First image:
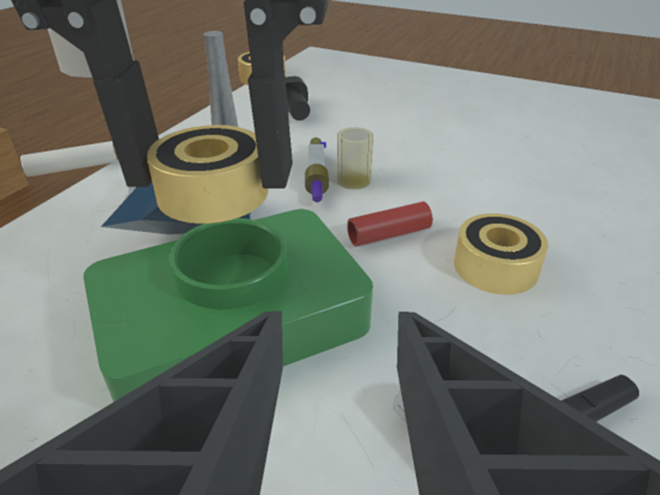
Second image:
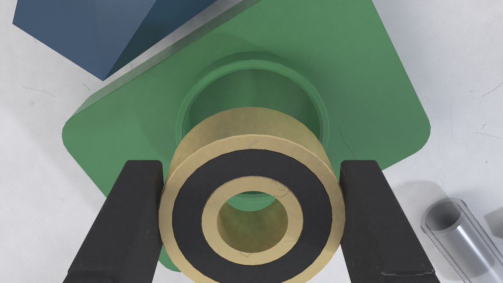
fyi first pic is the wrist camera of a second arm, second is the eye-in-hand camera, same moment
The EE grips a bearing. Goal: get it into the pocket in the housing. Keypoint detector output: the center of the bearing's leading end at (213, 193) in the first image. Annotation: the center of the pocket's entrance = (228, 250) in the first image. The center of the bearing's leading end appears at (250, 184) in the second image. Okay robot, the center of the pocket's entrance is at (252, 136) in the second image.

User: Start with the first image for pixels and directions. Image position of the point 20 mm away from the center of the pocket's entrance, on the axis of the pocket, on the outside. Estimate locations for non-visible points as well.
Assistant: (222, 211)
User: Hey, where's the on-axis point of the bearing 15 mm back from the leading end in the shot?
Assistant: (208, 159)
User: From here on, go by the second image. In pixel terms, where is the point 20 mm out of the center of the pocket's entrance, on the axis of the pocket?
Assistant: (255, 162)
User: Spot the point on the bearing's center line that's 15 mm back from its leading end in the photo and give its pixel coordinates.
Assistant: (251, 212)
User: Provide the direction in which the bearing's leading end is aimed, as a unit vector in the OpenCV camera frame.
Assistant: [-0.03, -0.37, 0.93]
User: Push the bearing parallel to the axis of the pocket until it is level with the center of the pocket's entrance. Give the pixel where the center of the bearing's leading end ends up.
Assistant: (246, 141)
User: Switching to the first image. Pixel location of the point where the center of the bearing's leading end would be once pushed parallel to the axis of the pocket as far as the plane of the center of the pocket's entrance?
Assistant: (222, 252)
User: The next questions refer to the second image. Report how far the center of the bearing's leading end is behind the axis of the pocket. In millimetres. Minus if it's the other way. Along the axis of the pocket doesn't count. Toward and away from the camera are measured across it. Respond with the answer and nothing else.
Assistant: 2
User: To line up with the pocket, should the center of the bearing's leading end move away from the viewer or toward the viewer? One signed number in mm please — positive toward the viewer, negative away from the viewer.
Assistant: 2
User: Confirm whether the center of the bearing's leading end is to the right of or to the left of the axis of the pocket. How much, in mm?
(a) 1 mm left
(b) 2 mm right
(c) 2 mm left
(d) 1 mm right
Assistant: c
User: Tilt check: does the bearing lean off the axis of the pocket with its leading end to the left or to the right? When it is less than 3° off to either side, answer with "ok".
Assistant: ok
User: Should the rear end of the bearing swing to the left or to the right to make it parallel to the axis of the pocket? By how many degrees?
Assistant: 0°
